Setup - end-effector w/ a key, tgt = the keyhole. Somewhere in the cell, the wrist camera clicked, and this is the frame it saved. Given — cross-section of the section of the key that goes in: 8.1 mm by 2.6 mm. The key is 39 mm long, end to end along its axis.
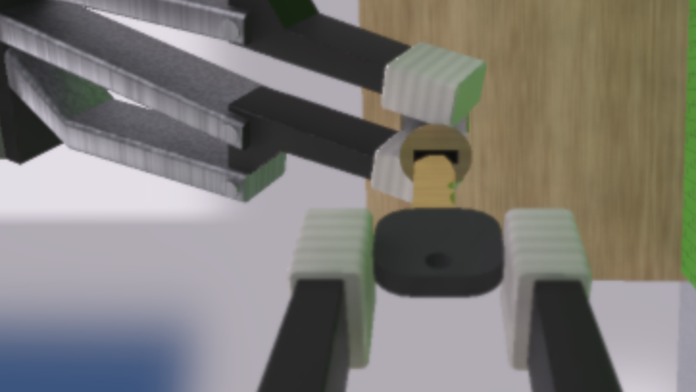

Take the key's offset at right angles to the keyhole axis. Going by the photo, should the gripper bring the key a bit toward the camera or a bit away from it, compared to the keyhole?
A bit away from the camera, 2.5 mm.

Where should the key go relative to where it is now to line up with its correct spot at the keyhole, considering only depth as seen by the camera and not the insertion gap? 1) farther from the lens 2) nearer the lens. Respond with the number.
1
